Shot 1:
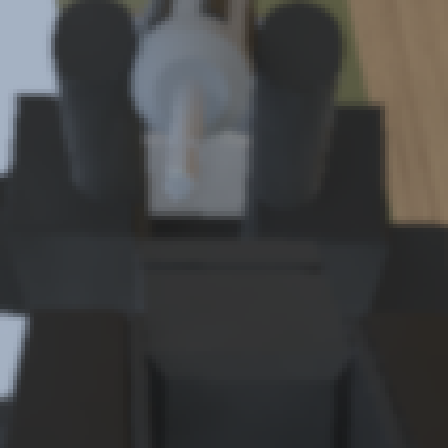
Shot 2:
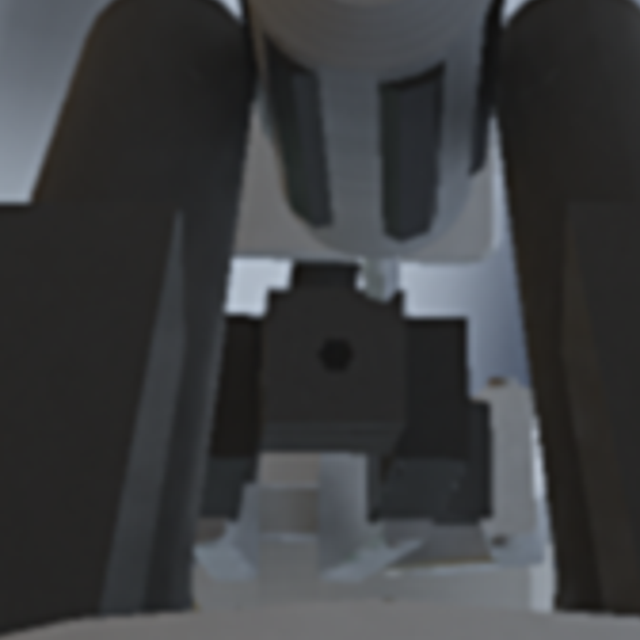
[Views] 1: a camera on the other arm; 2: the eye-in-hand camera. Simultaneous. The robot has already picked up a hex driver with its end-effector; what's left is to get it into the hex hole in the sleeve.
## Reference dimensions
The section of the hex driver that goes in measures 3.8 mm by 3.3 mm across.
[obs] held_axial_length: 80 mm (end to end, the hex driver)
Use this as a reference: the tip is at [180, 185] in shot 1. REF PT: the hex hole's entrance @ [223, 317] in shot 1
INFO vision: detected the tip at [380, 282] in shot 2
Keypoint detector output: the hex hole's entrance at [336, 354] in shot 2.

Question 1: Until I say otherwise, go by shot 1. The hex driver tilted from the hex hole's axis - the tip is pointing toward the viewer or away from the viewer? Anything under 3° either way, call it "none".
none

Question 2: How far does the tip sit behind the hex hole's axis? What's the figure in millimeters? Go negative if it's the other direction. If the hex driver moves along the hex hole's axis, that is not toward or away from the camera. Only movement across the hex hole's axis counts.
0

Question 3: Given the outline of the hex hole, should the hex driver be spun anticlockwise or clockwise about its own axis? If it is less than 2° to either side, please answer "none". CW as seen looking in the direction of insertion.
Anticlockwise

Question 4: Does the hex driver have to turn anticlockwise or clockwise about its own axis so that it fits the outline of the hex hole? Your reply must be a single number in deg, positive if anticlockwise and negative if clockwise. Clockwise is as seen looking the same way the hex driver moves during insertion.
18

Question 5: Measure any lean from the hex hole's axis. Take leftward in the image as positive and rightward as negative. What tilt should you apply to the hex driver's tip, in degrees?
-5°

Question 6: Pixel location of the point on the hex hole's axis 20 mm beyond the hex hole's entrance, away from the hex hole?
[209, 234]

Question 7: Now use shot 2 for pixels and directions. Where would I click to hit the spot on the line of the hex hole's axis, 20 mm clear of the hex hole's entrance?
[347, 315]

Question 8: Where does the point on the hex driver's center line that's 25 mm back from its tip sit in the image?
[378, 204]

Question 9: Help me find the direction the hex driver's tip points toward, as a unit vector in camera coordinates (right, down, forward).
[0.01, 0.39, 0.92]

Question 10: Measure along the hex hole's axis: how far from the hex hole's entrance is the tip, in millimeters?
34 mm

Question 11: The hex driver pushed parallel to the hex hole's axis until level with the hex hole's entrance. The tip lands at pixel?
[356, 353]

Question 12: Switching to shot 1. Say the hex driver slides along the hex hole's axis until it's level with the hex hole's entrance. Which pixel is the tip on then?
[199, 316]

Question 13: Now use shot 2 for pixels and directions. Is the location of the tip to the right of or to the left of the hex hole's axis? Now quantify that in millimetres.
2 mm right
